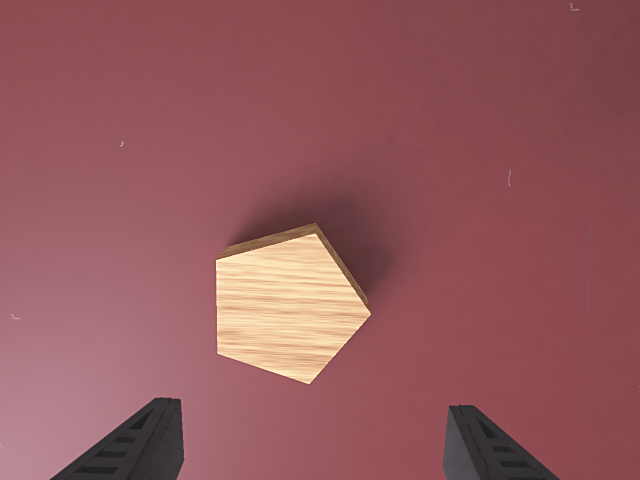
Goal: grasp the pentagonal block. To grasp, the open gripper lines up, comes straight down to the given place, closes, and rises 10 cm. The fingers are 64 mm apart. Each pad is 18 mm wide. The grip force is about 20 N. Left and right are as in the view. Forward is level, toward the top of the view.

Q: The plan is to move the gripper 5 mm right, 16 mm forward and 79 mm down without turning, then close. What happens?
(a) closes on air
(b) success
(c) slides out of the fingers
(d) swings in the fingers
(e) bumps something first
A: e

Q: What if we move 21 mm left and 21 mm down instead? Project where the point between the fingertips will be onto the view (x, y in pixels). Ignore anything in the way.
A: (240, 385)

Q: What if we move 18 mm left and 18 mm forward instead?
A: (236, 366)

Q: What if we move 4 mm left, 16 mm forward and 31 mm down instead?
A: (300, 319)

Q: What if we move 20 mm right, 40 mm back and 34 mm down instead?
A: (375, 471)

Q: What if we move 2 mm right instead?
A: (320, 432)
